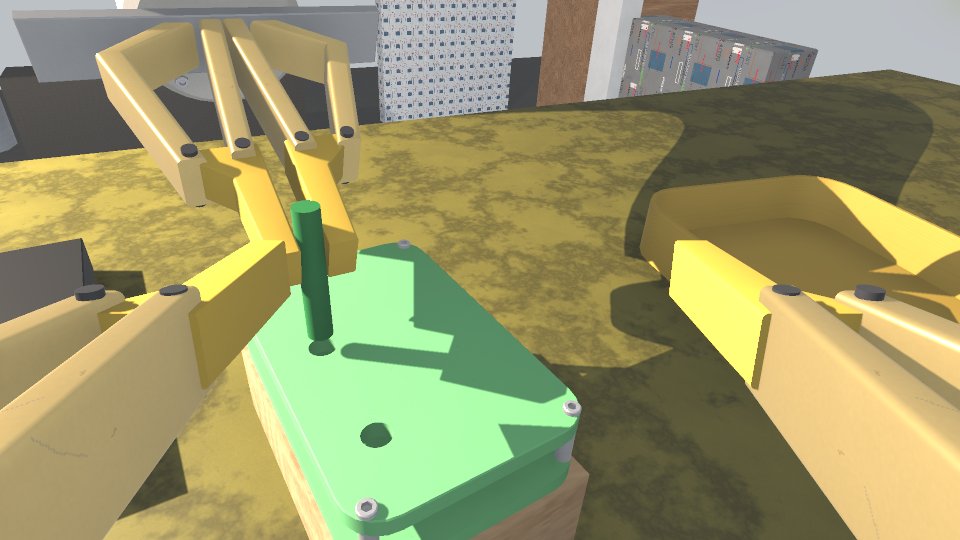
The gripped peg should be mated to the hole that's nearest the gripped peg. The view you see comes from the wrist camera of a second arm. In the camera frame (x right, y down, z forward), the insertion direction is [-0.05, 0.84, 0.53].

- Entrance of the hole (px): (322, 347)
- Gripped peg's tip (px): (320, 333)
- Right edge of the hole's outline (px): (336, 344)
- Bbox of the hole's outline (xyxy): [308, 338, 336, 356]
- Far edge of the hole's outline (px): (321, 338)
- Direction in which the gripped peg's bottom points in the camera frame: [-0.06, 0.85, 0.53]
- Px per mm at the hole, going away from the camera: 1.9

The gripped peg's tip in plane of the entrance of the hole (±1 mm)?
No
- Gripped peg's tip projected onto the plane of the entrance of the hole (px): (322, 347)

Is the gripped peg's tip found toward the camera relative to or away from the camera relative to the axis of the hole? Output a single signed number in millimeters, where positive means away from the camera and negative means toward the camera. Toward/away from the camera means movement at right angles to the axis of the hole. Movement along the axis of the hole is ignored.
0.0
